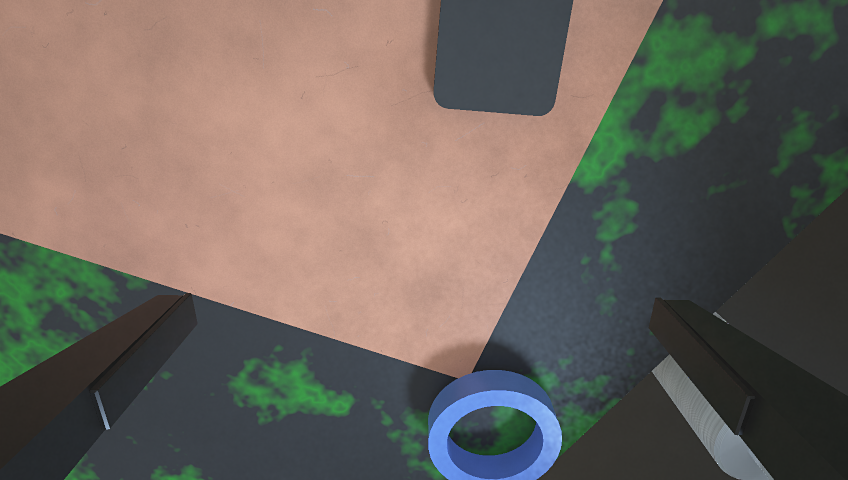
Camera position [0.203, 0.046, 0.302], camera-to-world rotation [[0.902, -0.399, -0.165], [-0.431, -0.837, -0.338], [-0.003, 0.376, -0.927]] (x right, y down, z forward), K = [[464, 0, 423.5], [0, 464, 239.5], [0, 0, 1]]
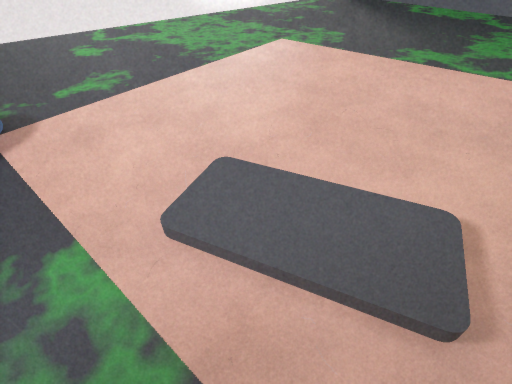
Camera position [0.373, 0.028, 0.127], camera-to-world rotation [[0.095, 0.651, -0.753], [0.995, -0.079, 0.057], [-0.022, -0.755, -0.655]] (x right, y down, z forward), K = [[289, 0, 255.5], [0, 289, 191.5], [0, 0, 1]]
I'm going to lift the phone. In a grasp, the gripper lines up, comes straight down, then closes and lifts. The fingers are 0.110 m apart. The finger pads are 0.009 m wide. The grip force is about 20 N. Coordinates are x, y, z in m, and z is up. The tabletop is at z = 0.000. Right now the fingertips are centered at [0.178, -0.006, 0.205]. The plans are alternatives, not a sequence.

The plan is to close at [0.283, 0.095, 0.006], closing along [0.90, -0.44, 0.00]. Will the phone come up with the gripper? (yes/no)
yes

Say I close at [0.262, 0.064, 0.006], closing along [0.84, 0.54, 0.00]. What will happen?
A finger hits the phone on the way in.

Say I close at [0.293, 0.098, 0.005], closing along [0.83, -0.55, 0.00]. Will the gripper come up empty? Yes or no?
No

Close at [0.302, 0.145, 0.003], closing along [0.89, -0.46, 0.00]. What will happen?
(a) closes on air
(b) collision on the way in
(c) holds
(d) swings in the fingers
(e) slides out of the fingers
a

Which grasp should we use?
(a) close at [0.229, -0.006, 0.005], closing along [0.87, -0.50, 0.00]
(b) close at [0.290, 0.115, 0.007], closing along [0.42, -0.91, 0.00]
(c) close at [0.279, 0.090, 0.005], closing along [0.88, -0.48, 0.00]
(c)

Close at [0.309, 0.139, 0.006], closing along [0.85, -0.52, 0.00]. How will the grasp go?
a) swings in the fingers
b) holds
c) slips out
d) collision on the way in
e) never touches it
e

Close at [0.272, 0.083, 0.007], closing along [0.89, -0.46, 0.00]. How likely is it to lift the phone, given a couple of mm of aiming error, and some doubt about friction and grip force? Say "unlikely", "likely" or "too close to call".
too close to call

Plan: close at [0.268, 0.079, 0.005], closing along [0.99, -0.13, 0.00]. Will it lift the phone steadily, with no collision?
Yes.

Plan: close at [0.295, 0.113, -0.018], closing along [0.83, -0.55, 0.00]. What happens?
A finger hits the table on the way in.
